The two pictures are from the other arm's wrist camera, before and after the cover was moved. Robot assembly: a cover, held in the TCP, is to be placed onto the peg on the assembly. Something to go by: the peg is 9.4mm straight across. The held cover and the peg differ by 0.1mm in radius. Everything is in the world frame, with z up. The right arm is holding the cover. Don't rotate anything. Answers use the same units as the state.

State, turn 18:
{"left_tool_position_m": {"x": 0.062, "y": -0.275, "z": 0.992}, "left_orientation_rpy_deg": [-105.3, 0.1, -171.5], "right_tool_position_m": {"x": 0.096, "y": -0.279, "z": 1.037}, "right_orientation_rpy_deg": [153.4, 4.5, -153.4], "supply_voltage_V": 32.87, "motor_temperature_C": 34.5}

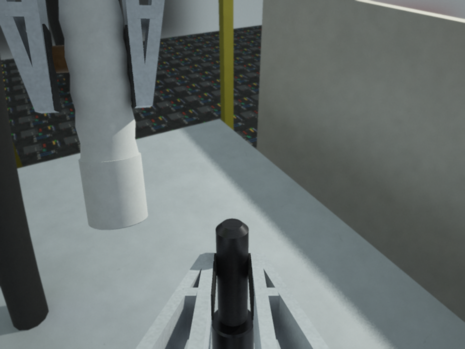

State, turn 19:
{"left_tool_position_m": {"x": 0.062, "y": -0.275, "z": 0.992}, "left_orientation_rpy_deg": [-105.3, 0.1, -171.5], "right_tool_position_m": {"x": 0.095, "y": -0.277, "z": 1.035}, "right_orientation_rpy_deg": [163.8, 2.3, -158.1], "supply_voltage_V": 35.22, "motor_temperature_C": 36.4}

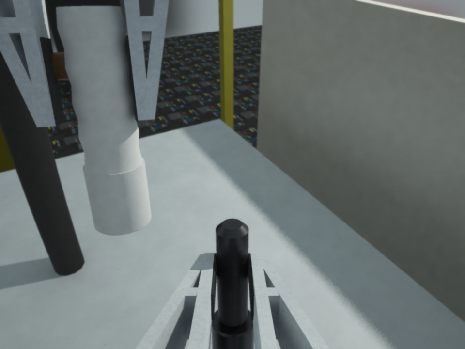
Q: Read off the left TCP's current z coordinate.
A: 0.992 m
